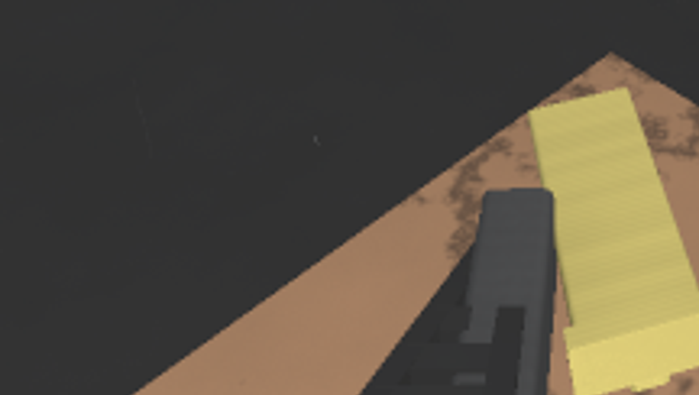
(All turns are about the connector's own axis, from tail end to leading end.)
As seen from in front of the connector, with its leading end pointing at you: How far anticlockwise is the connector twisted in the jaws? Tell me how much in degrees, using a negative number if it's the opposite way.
-6
